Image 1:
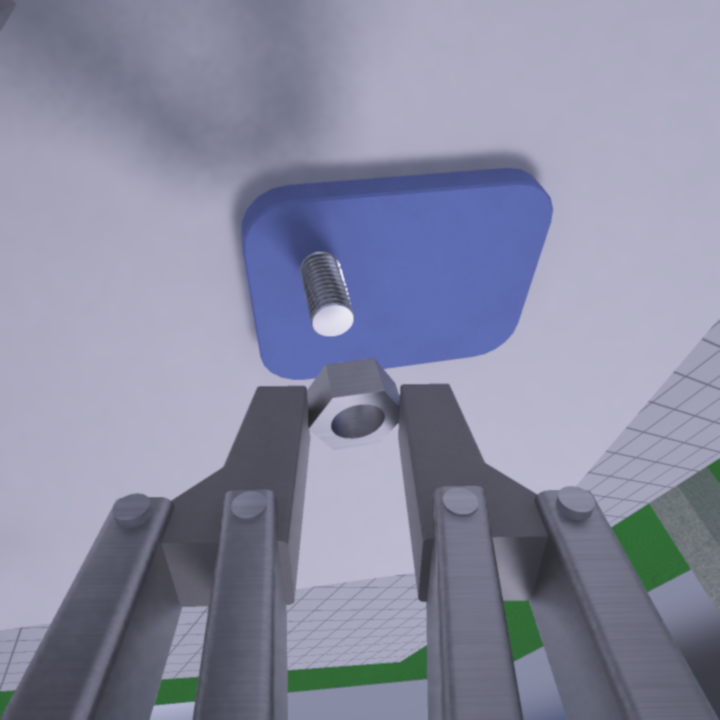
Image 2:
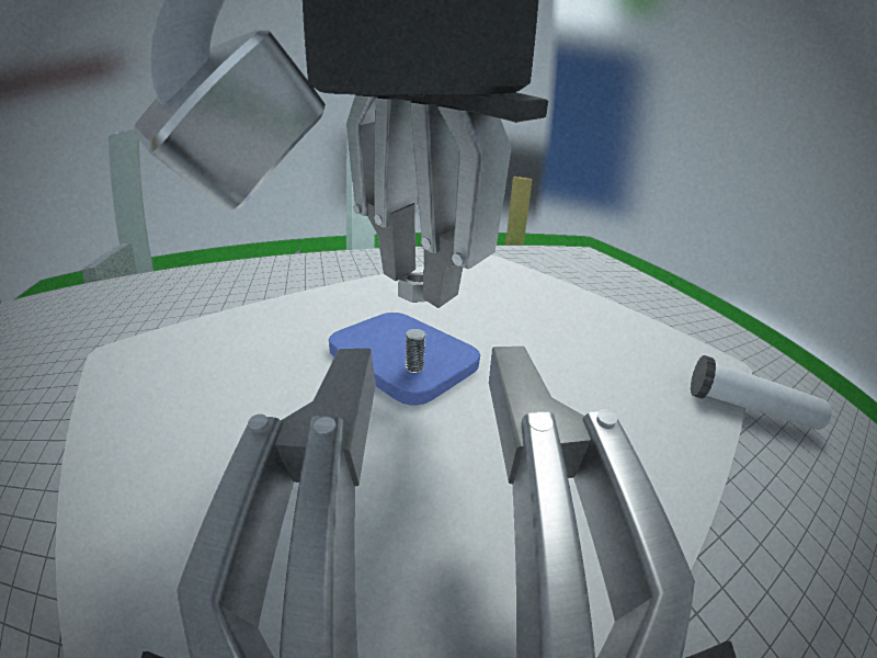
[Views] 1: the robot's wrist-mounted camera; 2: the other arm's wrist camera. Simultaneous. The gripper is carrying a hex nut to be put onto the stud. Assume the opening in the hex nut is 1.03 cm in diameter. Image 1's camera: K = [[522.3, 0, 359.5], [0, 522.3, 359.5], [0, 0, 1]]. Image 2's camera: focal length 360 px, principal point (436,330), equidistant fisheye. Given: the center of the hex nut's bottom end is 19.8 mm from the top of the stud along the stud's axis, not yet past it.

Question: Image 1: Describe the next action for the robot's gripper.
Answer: It's lined up and straight, so slide it straight on.
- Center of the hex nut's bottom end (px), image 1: (349,388)
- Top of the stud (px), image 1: (333,321)
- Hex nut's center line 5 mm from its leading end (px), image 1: (354,407)
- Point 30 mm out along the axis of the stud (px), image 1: (359,429)
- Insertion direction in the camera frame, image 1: [-0.20, -0.71, 0.67]
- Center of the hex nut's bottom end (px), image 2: (417,295)
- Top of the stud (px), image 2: (415,333)
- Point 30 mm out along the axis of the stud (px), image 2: (418,274)
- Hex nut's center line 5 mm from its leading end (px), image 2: (417,285)
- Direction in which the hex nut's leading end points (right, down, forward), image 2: [-0.06, 0.88, 0.47]
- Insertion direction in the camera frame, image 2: [-0.06, 0.88, 0.47]
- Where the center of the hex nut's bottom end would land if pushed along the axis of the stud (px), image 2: (415,333)
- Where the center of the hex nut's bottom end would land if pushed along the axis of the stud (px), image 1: (332,321)
